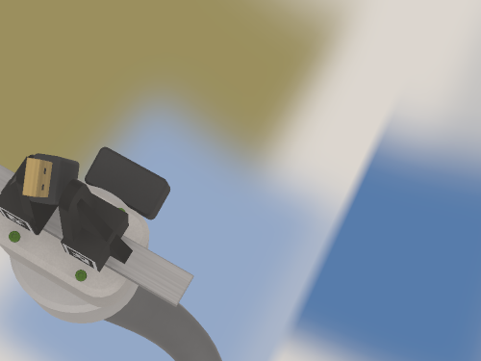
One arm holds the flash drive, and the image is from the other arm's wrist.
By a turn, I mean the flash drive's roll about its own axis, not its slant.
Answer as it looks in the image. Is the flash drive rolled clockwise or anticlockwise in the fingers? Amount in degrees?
20° anticlockwise
